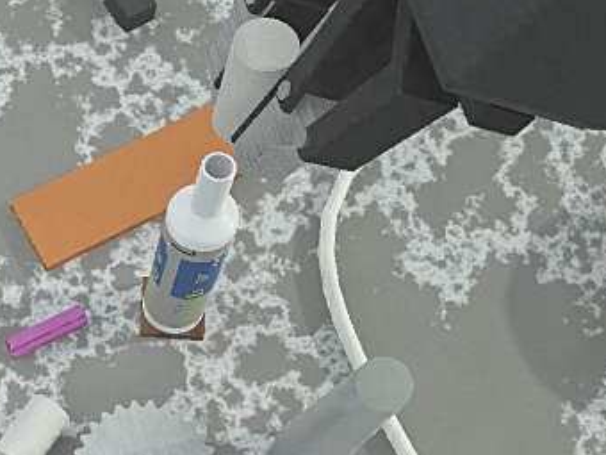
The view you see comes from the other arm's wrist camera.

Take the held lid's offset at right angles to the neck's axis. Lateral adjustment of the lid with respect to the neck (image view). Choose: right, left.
Left
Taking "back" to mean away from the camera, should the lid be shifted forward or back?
back
